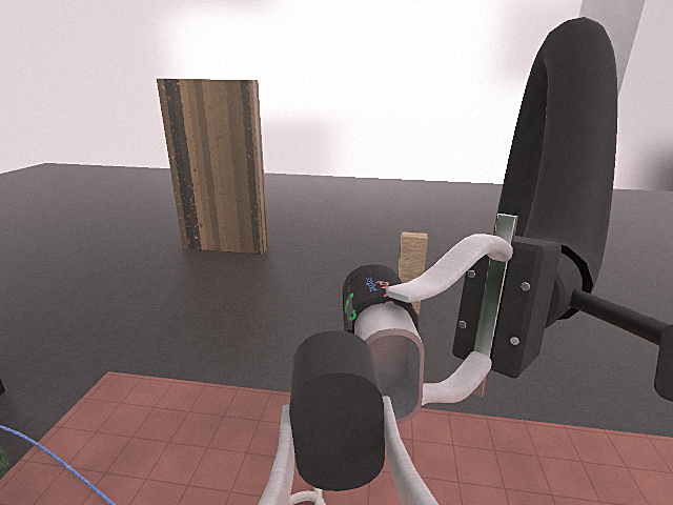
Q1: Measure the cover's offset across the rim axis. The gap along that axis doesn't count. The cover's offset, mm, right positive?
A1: -21 mm
